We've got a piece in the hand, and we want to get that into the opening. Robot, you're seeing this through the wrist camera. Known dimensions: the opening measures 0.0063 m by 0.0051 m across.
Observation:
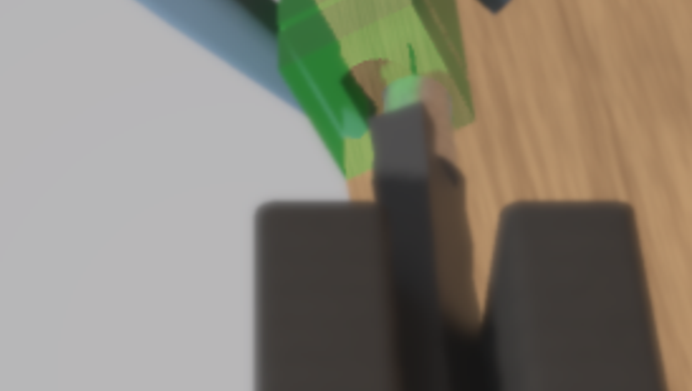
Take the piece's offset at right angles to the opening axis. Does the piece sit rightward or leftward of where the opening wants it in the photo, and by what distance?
Rightward, 2.6 mm
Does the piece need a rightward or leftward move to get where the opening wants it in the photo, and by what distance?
Leftward, 2.6 mm
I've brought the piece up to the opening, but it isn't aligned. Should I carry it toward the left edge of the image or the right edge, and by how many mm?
The left edge, 2.6 mm
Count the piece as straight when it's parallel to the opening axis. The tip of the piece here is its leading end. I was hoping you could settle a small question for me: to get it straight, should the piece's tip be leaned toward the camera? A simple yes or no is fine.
No
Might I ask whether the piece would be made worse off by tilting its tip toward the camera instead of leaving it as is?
Yes
